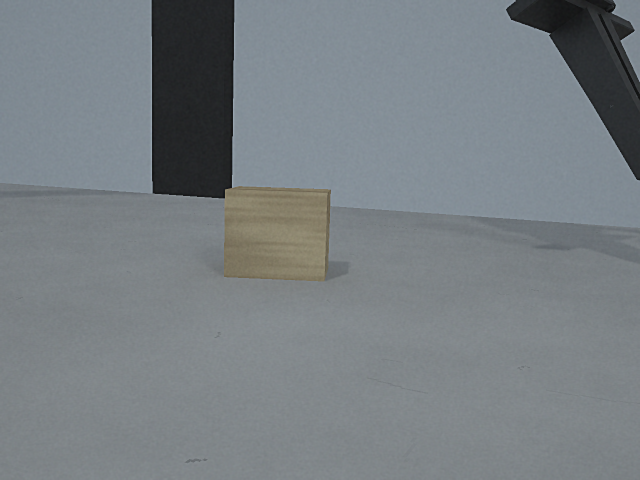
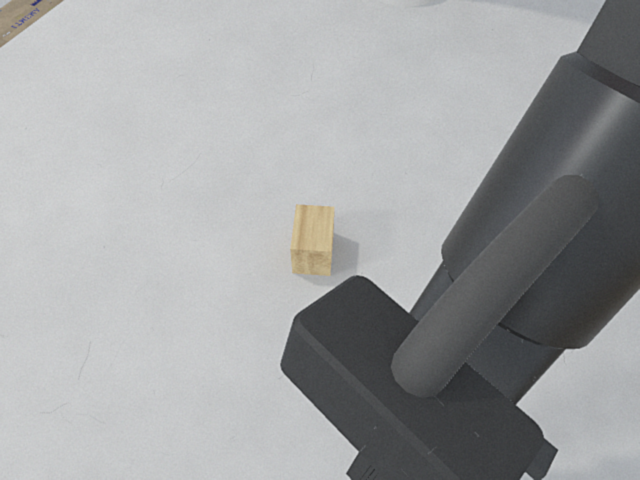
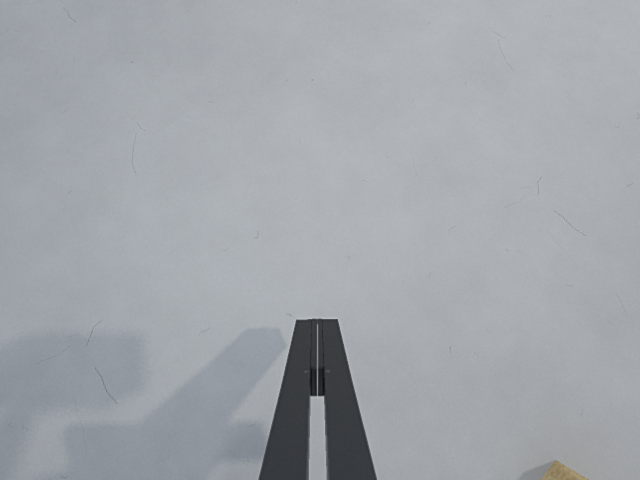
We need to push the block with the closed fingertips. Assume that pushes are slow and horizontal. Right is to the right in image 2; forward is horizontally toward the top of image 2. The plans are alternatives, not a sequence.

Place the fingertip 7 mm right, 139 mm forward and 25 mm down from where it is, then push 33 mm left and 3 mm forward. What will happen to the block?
It slides, and turns clockwise by about 40° (seen from above).

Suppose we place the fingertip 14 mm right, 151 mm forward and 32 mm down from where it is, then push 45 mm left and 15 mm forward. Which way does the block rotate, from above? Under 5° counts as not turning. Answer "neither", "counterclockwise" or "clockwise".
counterclockwise

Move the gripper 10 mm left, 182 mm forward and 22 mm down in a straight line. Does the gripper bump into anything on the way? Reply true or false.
true

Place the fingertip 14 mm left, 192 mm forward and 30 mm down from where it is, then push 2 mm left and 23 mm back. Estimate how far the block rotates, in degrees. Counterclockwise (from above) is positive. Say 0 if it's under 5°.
-20

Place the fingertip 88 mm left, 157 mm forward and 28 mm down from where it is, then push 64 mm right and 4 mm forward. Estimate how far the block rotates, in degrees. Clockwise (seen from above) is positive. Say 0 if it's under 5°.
46

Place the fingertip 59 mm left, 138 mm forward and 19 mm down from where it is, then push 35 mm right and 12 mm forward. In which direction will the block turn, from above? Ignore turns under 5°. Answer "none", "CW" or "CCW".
CCW

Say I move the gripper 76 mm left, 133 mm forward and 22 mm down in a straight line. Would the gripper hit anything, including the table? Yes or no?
No

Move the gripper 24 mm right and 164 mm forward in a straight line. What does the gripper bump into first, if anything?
Nothing
